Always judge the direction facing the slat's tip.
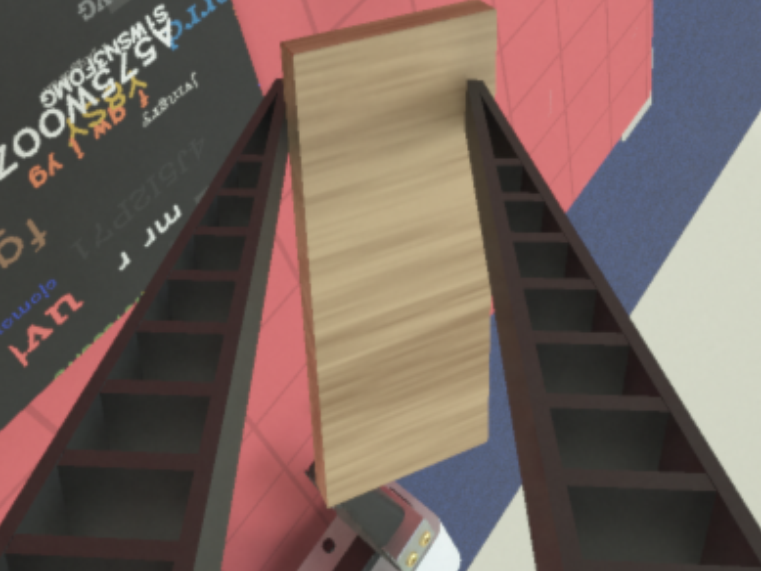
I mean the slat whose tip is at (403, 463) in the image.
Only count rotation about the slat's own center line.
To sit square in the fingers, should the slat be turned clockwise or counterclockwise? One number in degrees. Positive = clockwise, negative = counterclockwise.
-26

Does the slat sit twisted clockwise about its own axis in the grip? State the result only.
yes
